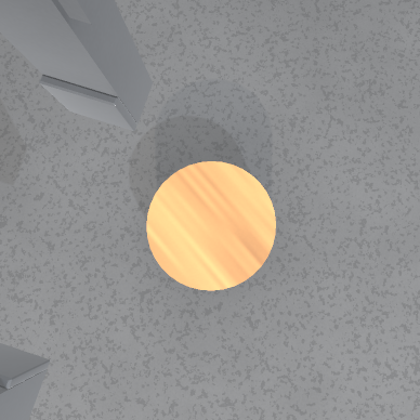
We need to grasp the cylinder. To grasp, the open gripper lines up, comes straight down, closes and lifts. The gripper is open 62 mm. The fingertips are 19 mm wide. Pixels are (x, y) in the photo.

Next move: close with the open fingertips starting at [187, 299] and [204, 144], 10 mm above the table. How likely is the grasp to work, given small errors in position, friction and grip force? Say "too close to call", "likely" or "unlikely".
likely
